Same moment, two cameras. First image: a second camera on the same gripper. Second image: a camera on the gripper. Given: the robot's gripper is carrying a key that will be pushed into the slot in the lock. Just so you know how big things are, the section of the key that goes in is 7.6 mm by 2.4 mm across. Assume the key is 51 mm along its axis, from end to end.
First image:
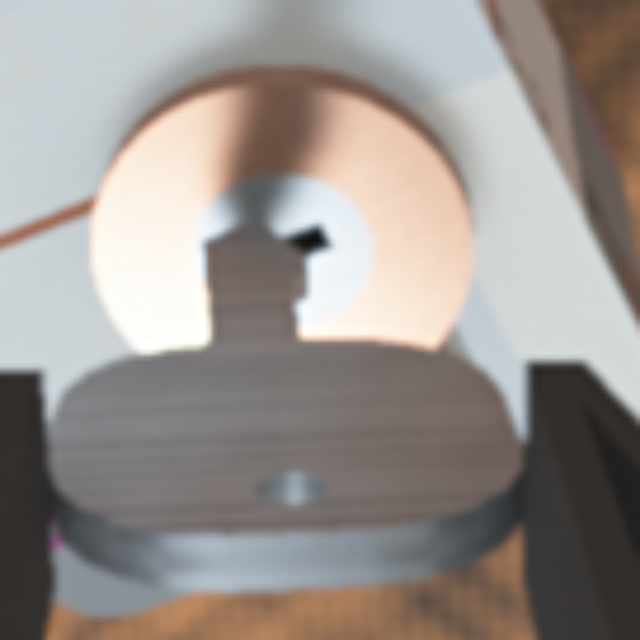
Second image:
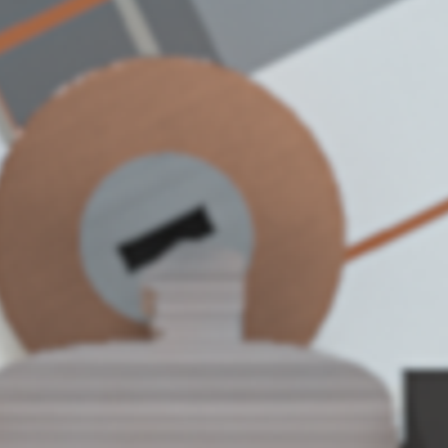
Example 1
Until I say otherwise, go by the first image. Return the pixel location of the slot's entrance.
(281, 252)
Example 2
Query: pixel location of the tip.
(250, 239)
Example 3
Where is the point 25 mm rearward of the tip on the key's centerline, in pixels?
(270, 371)
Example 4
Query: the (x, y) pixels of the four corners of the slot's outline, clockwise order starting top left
(227, 257), (321, 220), (336, 247), (242, 283)
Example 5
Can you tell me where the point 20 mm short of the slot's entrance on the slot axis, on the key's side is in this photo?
(269, 404)
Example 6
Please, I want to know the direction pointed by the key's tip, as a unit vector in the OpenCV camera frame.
[-0.01, -0.30, 0.95]
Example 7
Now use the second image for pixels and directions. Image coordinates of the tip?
(195, 257)
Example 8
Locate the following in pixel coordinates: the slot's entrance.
(166, 239)
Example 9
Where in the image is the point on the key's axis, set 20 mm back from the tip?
(185, 347)
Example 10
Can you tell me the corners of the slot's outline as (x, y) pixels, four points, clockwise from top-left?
(114, 246), (203, 202), (218, 232), (129, 275)
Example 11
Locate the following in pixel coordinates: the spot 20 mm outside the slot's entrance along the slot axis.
(182, 274)
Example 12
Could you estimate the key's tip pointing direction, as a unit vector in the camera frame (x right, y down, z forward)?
[0.10, -0.27, 0.96]
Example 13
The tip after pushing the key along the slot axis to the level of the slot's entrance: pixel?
(195, 256)
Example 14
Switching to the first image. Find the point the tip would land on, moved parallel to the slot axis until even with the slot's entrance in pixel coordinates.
(251, 236)
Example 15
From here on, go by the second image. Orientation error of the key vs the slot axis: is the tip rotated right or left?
right
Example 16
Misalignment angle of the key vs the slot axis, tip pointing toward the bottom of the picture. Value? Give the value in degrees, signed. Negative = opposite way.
-11
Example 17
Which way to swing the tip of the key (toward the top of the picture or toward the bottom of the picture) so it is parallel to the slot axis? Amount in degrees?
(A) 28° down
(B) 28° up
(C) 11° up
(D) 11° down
D
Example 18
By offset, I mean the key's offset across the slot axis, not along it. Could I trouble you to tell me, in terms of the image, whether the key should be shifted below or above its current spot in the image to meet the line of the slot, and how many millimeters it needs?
Above, 1 mm
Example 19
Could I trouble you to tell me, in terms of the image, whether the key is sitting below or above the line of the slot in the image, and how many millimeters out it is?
Below, 1 mm
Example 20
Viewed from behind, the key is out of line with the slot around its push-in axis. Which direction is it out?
Clockwise
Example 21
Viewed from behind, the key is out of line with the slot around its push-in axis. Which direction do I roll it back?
Counterclockwise
